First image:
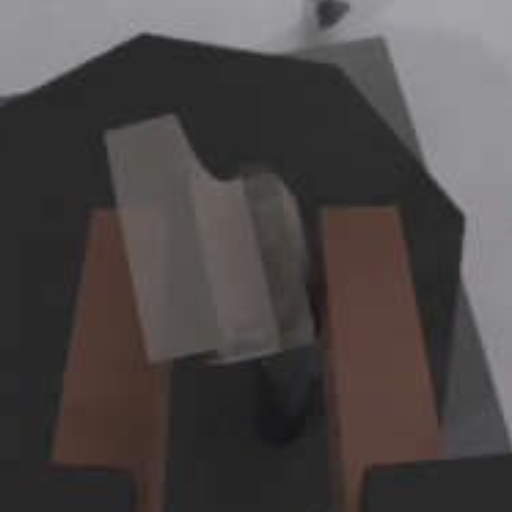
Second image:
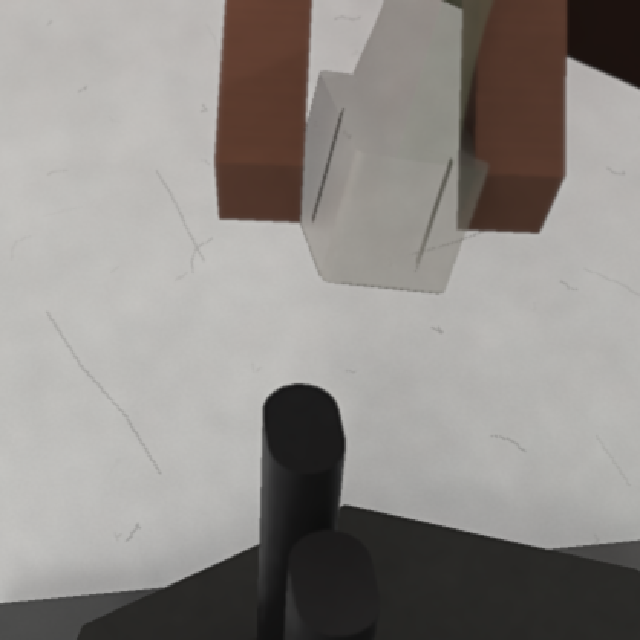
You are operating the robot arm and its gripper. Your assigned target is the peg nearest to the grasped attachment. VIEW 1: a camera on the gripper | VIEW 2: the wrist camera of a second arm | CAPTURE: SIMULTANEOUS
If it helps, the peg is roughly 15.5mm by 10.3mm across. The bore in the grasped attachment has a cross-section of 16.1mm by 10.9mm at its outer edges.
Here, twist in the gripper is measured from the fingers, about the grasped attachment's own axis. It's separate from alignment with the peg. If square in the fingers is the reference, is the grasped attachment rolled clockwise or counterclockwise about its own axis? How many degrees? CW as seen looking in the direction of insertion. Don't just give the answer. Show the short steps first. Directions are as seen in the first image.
Across its lower end, its midline runs from [240, 206] to [275, 352]
Square in the fingers, that would run from [256, 204] to [258, 354]
So it's rolled about 12° counterclockwise
Answer: 12° counterclockwise
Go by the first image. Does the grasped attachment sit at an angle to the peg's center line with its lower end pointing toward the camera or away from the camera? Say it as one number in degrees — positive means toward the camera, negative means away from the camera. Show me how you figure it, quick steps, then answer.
Lower end at [257, 279]
30 mm back along its center line: [201, 254]
If it were straight, that would be at [259, 179]
The difference has a component of 74.4 px toward the camera
At about 9.45 px/mm, that's 74.4 / 9.45 = 7.9 mm
Its tail end leans asin(7.9 / 30) = 15° that way, so its lower end points away from the camera
Answer: -15
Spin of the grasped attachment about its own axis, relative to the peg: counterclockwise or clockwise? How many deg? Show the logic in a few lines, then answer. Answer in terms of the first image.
Across its lower end, its midline runs from [240, 206] to [275, 352]
Matched to the peg, that would run from [241, 206] to [274, 352]
So it's rolled about 1° counterclockwise
Answer: 1° counterclockwise
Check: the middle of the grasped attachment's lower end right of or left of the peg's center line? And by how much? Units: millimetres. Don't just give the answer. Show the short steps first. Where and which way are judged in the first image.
Lower end at [257, 279], peg at [289, 340]
Gap along the axis ≈ 31.7 mm
Pushed straight on, it lands at [255, 343]
Its miss has a component of 33.4 px left
Scale that way ≈ 6.34 px/mm
Offset = 33.4 / 6.34 = 5.3 mm
Answer: 5.3 mm left
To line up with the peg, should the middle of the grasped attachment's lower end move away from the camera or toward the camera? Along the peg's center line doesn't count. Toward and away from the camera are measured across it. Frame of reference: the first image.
Away
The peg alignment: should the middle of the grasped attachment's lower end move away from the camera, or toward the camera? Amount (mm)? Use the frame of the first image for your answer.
0.9 mm away
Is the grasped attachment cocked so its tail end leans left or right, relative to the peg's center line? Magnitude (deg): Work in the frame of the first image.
9° left
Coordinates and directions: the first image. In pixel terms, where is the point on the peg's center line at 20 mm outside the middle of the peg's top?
[295, 303]
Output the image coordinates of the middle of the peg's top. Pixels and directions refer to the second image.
[304, 427]
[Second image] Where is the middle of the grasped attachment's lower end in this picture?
[364, 242]
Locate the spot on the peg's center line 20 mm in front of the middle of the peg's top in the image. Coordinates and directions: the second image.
[311, 318]
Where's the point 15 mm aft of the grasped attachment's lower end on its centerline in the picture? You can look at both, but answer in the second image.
[402, 115]
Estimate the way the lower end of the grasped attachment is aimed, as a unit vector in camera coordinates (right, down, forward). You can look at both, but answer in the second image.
[-0.21, 0.73, 0.65]
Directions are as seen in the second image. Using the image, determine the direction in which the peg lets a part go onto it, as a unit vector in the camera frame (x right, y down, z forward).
[-0.01, 0.57, 0.82]
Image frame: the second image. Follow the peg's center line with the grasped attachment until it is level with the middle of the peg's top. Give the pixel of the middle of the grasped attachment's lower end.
[344, 427]
